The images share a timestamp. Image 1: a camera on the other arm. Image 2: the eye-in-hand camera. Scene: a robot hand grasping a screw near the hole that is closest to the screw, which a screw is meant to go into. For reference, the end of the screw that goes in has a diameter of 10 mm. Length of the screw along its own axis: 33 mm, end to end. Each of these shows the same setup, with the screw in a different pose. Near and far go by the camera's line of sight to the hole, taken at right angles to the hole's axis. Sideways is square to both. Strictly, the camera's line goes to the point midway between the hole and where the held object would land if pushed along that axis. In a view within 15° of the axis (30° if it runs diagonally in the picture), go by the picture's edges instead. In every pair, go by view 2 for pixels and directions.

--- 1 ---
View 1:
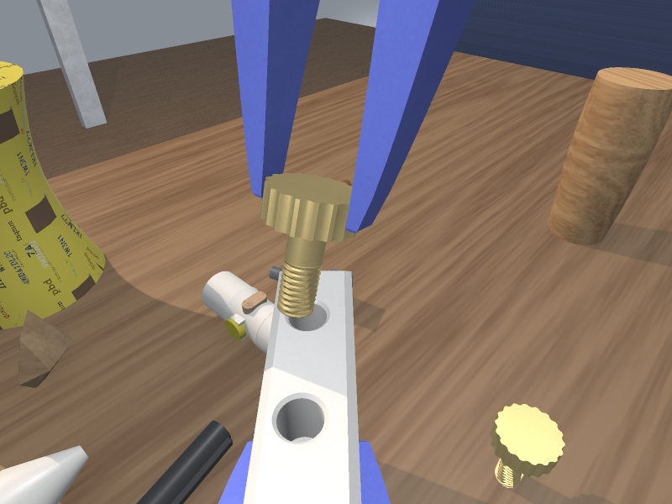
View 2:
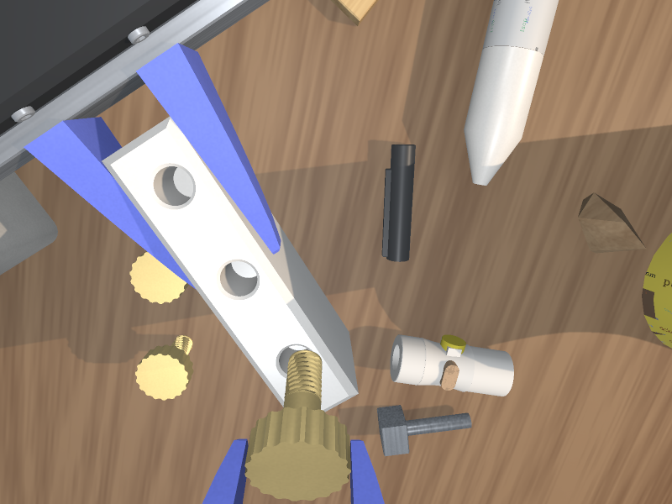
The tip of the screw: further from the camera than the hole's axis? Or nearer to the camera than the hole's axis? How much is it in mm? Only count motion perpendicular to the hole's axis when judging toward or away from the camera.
Nearer, 1.9 mm
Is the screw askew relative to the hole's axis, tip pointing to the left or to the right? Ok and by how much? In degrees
Right, 0.1°
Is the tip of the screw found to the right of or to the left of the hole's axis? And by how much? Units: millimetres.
Right, 2.6 mm
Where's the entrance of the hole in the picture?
(296, 362)
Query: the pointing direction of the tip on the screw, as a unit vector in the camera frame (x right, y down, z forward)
[-0.01, -0.55, 0.84]

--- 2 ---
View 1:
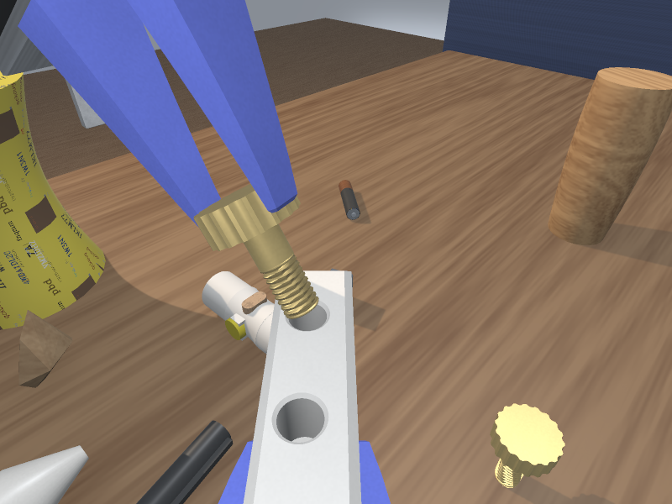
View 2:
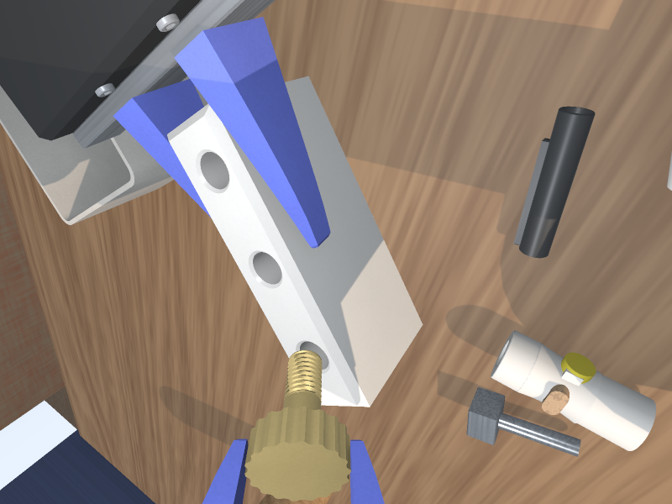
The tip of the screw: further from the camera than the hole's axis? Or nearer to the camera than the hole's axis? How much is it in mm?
Nearer, 1.6 mm
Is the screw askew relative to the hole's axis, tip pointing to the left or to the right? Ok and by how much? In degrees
Left, 27.6°
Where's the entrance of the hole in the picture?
(312, 357)
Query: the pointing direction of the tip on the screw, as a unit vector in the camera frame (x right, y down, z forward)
[-0.01, -0.55, 0.84]

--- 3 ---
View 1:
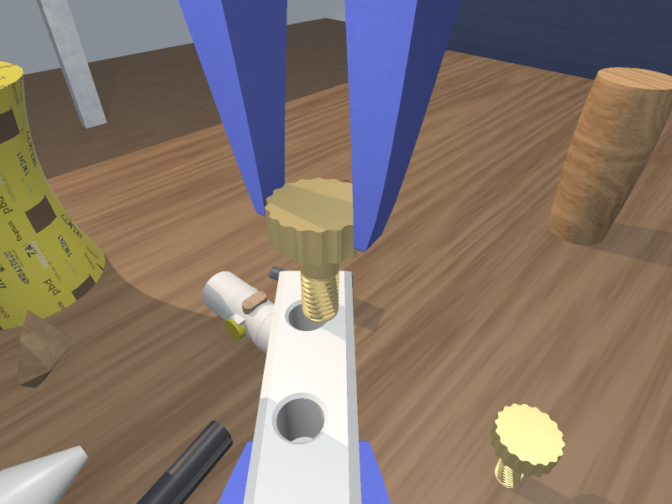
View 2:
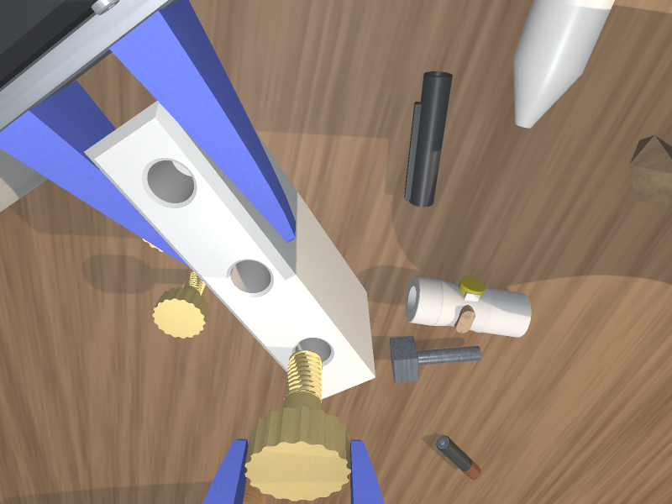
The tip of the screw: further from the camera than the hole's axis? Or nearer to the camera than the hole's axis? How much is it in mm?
Further, 3.0 mm
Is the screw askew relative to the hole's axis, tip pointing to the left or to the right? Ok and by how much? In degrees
Left, 0.3°
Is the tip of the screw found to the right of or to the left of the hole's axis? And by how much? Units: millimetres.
Left, 2.1 mm
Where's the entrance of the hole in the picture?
(313, 353)
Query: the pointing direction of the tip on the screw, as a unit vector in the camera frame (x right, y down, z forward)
[-0.01, -0.55, 0.84]
